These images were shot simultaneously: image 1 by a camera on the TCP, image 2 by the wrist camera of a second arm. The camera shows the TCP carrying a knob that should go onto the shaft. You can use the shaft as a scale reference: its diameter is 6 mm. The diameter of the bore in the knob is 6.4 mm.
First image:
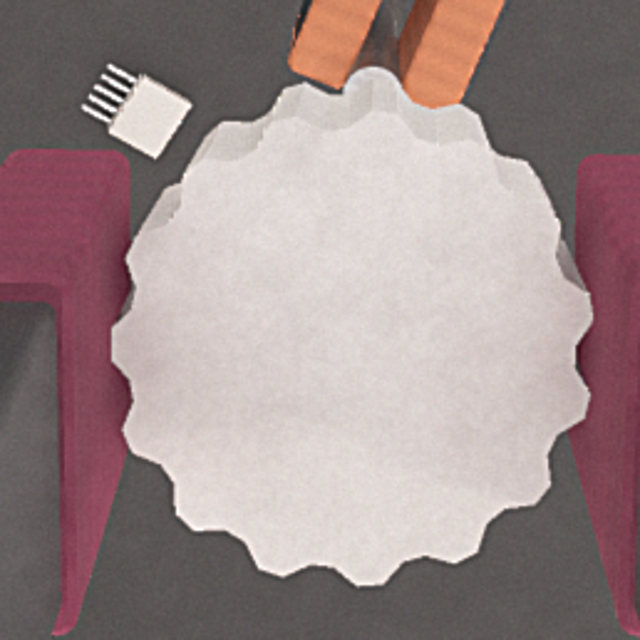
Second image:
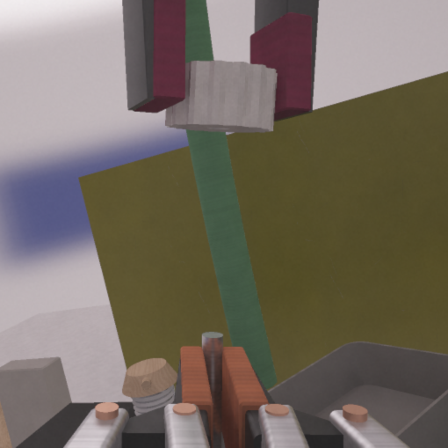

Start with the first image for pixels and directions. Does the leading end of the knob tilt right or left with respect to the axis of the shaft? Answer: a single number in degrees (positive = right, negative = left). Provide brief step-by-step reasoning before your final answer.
Leading end at (355, 289)
10 mm back along its center line: (353, 326)
If it were straight, that would be at (354, 339)
The difference has a component of 1.5 px left
At about 15.1 px/mm, that's 1.5 / 15.1 = 0.1 mm
Its rear end leans asin(0.1 / 10) = 1° that way, so its leading end points right
Answer: 1
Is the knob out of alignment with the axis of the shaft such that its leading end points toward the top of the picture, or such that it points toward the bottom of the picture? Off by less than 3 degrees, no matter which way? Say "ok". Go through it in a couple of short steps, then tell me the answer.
Leading end at (355, 289)
10 mm back along its center line: (353, 326)
If it were straight, that would be at (354, 339)
The difference has a component of 13.2 px toward the top of the picture
At about 14.36 px/mm, that's 13.2 / 14.36 = 0.9 mm
Its rear end leans asin(0.9 / 10) = 5° that way, so its leading end points toward the bottom of the picture
Answer: down
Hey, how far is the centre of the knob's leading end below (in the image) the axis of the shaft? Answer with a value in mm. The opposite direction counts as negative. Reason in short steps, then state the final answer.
Leading end at (355, 289), shaft at (372, 95)
Gap along the axis ≈ 59.0 mm
Pushed straight on, it lands at (356, 100)
Its miss has a component of 4.7 px toward the bottom of the picture
Scale that way ≈ 9.48 px/mm
Offset = 4.7 / 9.48 = 0.5 mm
Answer: 0.5
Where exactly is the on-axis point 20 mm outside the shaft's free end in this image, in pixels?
(374, 145)
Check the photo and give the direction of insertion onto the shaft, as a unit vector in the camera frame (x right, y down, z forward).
[-0.03, -0.18, 0.98]
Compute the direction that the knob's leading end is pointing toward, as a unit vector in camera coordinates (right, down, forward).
[-0.02, -0.09, 1.00]
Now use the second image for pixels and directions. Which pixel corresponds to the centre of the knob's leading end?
(218, 128)
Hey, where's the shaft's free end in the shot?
(212, 334)
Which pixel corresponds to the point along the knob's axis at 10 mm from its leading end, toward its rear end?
(220, 92)
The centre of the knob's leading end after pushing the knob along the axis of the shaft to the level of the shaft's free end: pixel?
(216, 333)
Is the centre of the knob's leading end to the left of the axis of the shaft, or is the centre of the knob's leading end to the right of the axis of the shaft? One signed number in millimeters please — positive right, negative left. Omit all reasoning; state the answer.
1.2
